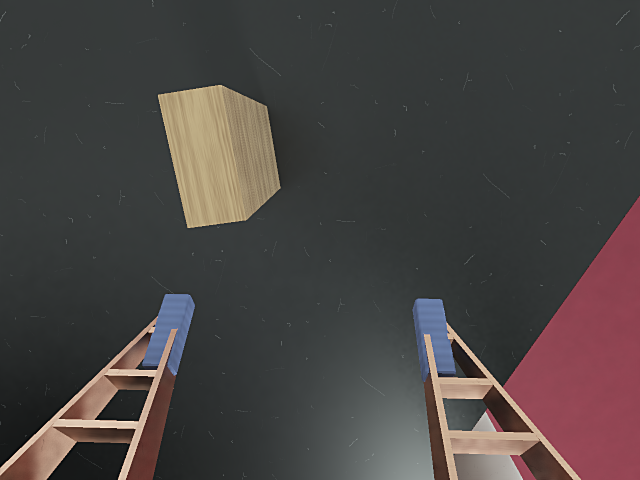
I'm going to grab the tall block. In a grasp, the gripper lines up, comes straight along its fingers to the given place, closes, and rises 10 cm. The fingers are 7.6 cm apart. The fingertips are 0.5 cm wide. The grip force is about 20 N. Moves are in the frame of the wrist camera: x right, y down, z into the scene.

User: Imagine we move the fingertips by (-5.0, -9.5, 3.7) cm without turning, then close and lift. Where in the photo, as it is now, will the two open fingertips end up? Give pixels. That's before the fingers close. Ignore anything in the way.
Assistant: (106, 69) and (279, 69)

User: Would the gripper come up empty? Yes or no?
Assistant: Yes

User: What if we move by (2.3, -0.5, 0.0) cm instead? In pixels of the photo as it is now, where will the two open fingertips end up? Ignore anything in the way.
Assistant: (259, 286) and (481, 290)

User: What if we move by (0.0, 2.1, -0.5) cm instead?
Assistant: (188, 365) and (417, 370)
